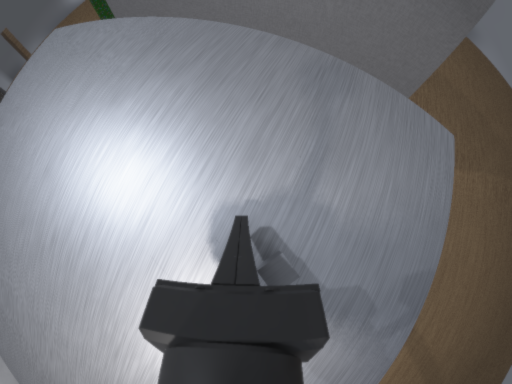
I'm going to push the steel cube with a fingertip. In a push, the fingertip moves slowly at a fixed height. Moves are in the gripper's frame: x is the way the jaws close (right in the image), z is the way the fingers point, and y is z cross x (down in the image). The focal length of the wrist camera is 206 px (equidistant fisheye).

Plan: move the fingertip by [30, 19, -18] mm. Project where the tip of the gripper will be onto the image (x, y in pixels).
[280, 257]

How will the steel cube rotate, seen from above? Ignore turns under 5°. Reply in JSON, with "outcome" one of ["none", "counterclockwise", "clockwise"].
{"outcome": "clockwise"}

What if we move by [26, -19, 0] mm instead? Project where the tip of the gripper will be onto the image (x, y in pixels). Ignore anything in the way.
[277, 202]
